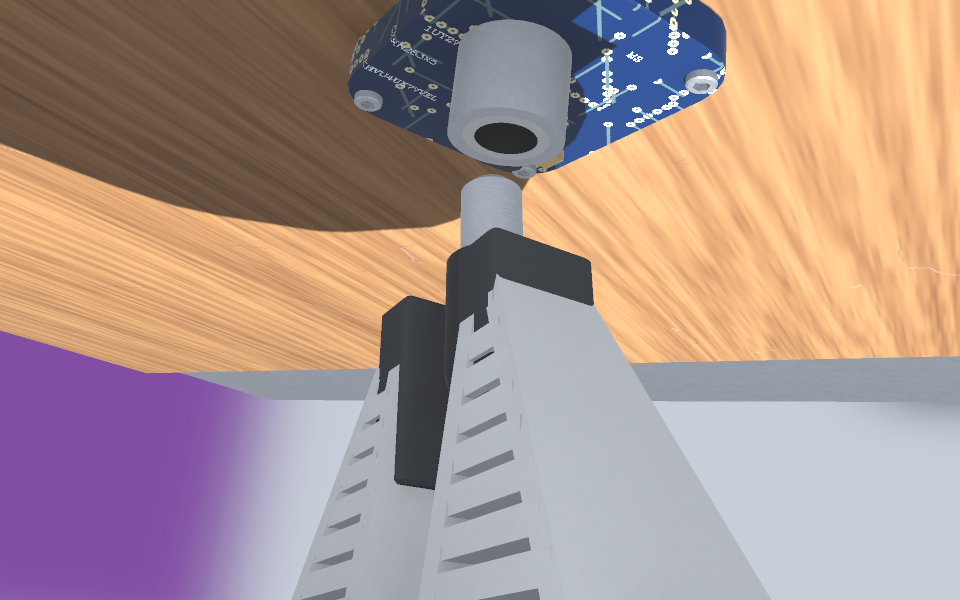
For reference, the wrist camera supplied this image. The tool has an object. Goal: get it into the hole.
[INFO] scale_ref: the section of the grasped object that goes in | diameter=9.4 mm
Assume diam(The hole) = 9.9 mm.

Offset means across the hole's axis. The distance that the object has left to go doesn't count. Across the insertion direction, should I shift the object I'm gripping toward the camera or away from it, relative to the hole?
I should shift it toward the camera.

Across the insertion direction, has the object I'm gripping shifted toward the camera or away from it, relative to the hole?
It has shifted away from the camera.

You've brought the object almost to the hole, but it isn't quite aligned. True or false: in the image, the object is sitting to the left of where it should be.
True

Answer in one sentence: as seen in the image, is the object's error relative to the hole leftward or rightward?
Its error is leftward.

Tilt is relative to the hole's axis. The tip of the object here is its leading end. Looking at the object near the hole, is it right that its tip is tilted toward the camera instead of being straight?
No

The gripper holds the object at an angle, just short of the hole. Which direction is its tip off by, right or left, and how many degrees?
Left, 6 degrees

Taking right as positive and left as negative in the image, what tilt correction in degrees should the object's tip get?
6°
